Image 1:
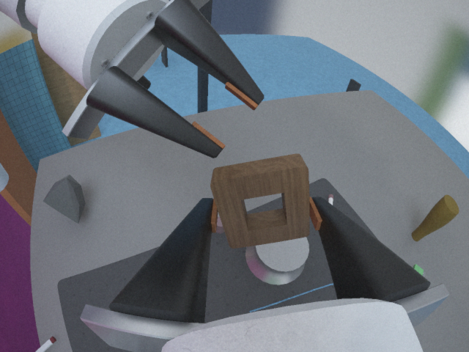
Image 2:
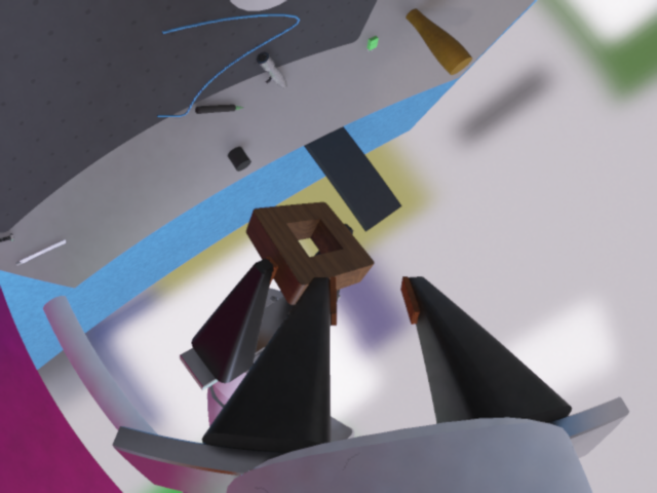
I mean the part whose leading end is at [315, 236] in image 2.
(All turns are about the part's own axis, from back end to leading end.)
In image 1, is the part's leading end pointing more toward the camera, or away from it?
Away
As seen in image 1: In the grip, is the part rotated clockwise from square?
No
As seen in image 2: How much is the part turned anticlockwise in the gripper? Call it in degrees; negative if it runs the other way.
-12
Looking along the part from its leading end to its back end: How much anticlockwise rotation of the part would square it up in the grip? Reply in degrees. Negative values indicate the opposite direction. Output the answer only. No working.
12
